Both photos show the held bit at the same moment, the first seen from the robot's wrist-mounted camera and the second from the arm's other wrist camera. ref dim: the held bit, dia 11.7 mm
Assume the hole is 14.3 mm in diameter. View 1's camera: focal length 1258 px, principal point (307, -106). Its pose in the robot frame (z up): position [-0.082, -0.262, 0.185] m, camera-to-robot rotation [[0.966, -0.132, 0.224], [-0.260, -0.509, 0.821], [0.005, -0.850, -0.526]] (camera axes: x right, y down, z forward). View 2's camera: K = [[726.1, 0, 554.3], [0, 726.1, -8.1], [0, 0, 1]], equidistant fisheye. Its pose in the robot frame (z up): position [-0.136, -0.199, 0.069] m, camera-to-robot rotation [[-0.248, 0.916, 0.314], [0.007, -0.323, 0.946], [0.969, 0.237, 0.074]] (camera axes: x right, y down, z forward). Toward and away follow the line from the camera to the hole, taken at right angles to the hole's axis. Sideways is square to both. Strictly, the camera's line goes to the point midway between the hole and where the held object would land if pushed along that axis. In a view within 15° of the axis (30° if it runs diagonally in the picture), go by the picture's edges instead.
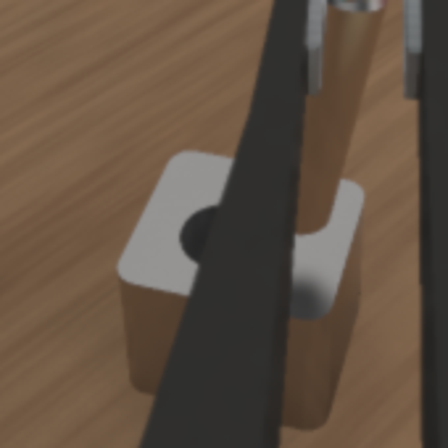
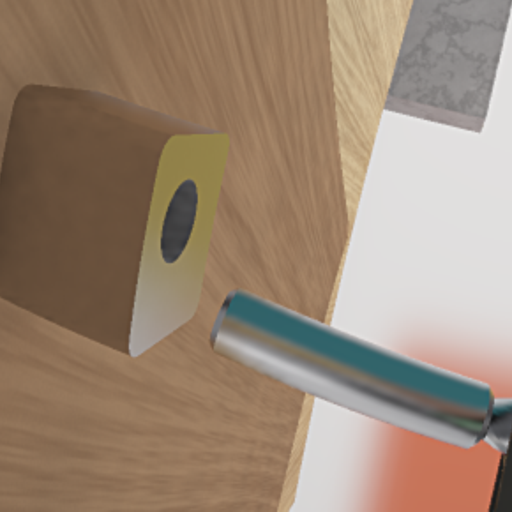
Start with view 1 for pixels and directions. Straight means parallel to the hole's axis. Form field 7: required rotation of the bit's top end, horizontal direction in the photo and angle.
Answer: Left, 11°
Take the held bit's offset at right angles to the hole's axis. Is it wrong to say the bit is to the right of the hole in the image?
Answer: No
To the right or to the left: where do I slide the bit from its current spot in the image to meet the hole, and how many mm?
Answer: To the left, 12 mm
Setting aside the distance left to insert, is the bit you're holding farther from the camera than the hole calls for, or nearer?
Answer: Nearer
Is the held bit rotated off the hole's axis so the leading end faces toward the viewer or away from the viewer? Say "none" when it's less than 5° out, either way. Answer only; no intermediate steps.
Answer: none
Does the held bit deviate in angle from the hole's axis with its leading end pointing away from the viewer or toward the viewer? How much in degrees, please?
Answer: toward, 2°
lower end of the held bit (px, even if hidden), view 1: (293, 213)
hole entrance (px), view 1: (222, 235)
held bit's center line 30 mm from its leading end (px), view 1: (330, 63)
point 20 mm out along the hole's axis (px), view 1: (218, 145)
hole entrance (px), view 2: (179, 221)
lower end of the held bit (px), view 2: (220, 316)
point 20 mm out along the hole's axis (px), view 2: (295, 258)
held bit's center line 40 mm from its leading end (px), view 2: (456, 409)
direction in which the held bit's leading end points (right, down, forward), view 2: [-0.91, -0.41, -0.13]
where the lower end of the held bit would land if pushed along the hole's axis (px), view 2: (163, 296)
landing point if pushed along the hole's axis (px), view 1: (293, 258)
